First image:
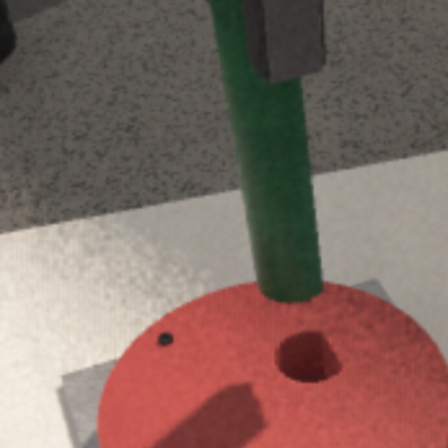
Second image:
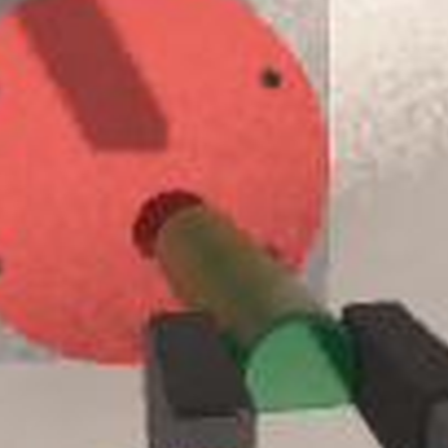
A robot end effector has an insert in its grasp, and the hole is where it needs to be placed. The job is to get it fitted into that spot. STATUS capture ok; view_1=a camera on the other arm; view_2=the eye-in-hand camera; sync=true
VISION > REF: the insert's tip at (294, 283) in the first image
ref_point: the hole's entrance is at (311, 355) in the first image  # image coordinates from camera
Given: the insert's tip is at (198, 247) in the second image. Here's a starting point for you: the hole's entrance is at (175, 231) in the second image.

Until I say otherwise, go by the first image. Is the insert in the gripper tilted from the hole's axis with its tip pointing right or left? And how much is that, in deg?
Right, 2°
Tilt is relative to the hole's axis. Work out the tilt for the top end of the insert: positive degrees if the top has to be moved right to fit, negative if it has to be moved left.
+2°
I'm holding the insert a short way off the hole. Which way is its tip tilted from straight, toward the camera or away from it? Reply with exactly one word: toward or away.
toward
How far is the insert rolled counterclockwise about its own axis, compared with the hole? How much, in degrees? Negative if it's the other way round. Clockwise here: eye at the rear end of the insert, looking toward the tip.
0
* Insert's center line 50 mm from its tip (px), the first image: (268, 95)
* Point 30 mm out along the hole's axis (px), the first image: (303, 266)
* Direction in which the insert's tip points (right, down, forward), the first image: [0.08, 0.71, 0.70]
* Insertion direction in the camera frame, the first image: [0.05, 0.68, 0.73]
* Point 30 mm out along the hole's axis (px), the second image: (191, 265)
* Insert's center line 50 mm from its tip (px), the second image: (254, 317)
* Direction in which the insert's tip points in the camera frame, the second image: [-0.08, -0.21, 0.97]
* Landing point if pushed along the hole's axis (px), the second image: (186, 222)
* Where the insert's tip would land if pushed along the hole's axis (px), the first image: (300, 352)
